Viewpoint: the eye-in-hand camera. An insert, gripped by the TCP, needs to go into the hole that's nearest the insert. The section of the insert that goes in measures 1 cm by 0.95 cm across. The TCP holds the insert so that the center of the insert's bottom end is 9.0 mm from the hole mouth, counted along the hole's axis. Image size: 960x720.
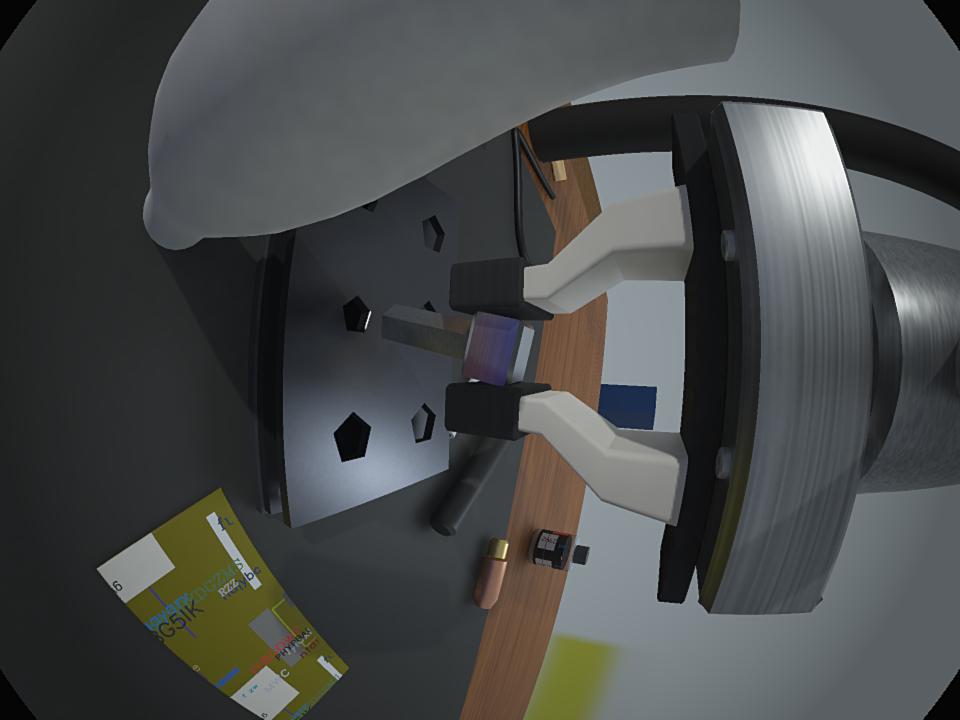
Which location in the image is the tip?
(391, 323)

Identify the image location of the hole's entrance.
(356, 315)

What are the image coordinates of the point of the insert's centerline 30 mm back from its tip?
(495, 348)

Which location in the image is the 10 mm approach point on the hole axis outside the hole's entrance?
(382, 313)

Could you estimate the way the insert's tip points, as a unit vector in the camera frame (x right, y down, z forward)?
[-0.92, -0.24, 0.31]

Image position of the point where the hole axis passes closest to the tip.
(379, 313)

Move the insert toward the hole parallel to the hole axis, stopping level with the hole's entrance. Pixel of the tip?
(368, 323)

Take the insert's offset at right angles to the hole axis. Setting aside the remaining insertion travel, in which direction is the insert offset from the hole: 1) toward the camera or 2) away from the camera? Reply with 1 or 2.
2

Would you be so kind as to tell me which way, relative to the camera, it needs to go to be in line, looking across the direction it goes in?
Toward the camera

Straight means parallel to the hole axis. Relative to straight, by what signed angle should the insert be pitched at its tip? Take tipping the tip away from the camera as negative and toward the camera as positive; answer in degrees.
-7.6°

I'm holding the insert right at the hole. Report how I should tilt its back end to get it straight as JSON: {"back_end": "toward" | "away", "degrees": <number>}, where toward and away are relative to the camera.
{"back_end": "toward", "degrees": 7.6}

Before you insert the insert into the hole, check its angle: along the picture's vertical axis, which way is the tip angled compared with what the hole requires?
Up

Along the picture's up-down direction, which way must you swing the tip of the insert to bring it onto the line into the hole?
Downward
